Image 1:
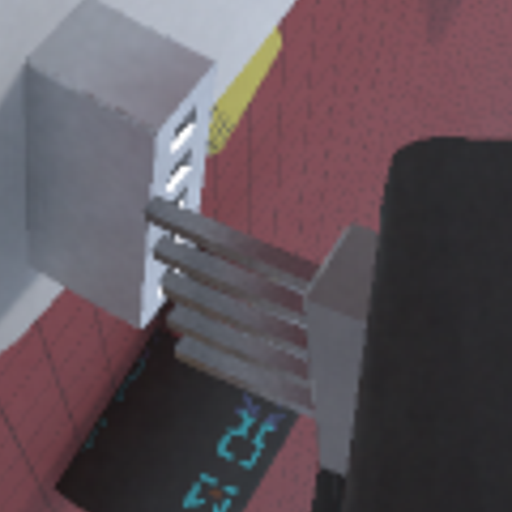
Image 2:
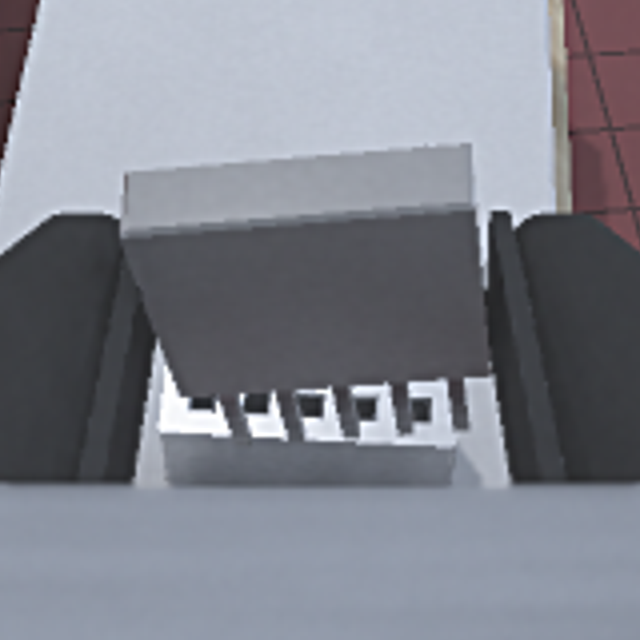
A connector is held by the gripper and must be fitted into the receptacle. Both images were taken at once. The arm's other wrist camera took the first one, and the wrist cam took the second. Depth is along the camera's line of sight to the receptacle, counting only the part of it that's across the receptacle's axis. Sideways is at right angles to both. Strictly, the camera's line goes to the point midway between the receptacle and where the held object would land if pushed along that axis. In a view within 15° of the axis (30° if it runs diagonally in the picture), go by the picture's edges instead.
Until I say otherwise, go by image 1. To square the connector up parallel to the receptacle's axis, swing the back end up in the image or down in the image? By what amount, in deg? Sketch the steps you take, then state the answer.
Tip at (166, 282)
10 mm back along its center line: (355, 363)
If it were straight, that would be at (354, 375)
The difference has a component of 11.8 px up in the image
At about 20.08 px/mm, that's 11.8 / 20.08 = 0.6 mm
Its back end leans asin(0.6 / 10) = 3° that way, so its tip points down in the image
So: 3° down
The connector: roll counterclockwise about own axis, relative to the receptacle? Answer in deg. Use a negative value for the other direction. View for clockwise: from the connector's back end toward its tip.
3
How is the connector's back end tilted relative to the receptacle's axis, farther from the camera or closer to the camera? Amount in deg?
7° closer
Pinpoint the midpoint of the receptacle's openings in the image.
(176, 207)
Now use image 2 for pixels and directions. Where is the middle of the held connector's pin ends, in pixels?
(351, 432)
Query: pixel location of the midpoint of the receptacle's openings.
(309, 405)
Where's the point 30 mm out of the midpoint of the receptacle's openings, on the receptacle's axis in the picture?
(307, 98)
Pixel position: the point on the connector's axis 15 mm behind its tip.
(320, 298)
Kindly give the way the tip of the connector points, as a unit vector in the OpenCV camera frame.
[0.13, 0.61, 0.78]
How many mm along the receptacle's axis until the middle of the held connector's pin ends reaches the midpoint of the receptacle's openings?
1.2 mm
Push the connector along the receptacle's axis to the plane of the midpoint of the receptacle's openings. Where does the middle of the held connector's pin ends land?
(351, 441)
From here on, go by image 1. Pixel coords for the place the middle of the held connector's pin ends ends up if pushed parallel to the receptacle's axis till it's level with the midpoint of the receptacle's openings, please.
(145, 271)
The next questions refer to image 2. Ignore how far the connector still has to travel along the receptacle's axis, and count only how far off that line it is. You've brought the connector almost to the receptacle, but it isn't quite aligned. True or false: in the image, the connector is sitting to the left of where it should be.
False
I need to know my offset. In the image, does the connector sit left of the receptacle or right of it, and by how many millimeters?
Right of it, 2.7 mm
